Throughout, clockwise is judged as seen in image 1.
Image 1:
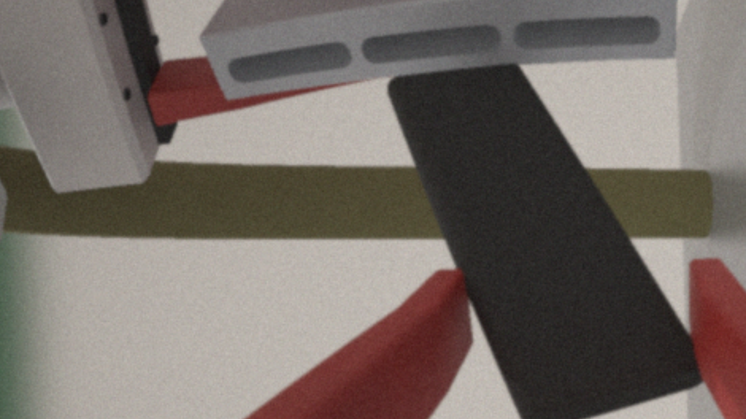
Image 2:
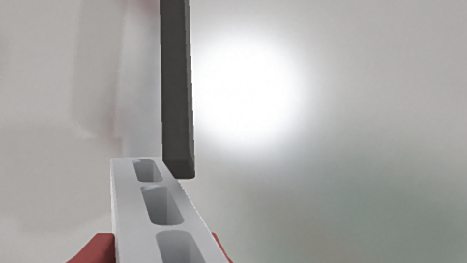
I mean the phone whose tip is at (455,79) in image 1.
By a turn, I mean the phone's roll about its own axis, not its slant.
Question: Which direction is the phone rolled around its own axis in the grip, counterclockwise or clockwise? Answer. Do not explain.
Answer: clockwise
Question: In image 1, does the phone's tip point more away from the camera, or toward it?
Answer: away
